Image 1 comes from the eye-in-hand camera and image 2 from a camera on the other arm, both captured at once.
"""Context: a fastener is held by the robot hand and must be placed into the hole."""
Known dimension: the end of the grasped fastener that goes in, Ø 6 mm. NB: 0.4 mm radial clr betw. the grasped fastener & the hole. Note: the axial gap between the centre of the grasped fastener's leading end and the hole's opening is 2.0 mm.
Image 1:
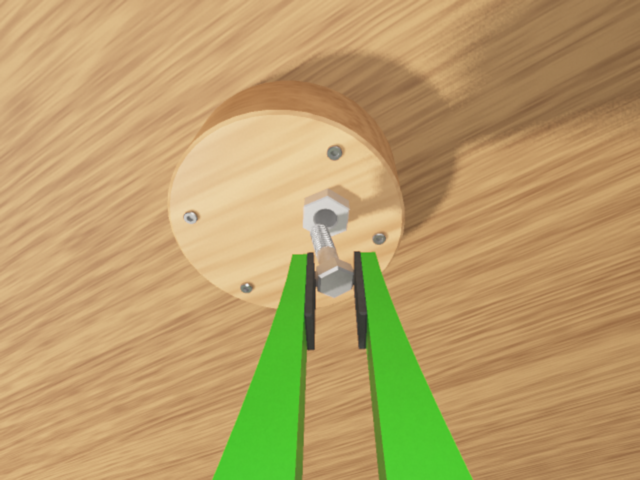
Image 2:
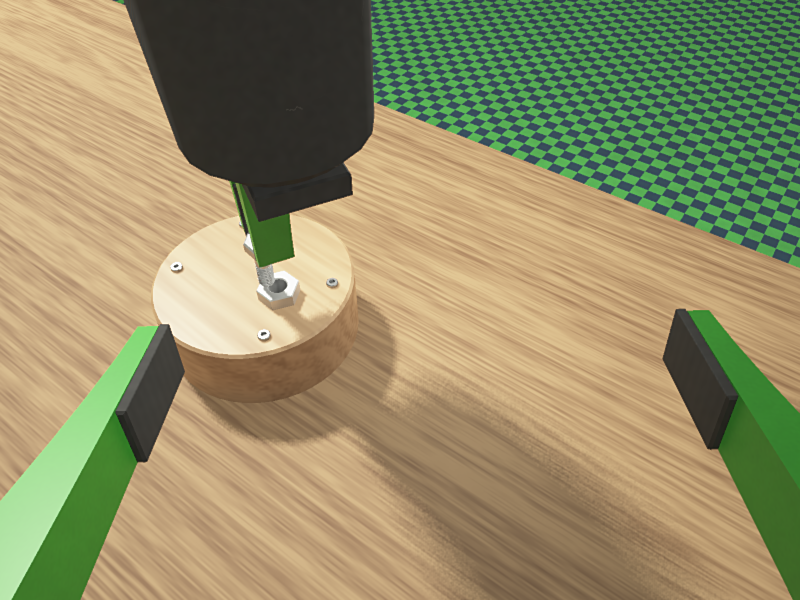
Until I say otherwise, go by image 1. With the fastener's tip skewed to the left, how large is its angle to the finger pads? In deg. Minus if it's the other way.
+11

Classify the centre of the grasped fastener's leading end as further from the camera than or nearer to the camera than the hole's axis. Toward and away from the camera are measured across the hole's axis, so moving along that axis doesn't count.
further

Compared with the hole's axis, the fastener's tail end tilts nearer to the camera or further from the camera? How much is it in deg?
1° nearer

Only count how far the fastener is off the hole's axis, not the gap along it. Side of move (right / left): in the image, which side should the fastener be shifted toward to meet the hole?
Right

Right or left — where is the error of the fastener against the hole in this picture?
Left

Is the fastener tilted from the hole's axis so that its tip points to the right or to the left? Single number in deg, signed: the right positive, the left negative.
-13

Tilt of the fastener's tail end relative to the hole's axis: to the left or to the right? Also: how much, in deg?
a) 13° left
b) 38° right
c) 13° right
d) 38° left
c

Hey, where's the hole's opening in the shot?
(325, 219)

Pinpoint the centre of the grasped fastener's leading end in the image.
(319, 231)

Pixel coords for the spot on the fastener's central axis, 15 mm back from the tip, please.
(329, 261)

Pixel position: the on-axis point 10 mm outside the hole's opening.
(324, 238)

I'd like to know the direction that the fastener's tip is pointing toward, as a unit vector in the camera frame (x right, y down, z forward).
[-0.18, -0.56, 0.81]

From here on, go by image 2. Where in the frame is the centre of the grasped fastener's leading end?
(266, 280)

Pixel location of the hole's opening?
(277, 285)

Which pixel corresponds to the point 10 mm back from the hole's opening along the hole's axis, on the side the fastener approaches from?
(273, 265)

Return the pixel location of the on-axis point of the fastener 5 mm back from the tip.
(265, 272)

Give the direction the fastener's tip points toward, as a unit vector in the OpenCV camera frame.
[-0.09, 0.51, 0.86]

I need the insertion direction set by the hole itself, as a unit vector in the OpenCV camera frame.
[0.01, 0.67, 0.74]

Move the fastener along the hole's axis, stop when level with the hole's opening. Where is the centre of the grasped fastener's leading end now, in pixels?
(267, 284)

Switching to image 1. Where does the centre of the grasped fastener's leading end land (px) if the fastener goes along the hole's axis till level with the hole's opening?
(319, 227)

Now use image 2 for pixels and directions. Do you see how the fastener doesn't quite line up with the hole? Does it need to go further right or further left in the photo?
It needs to go further right.

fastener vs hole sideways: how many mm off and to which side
3 mm, left
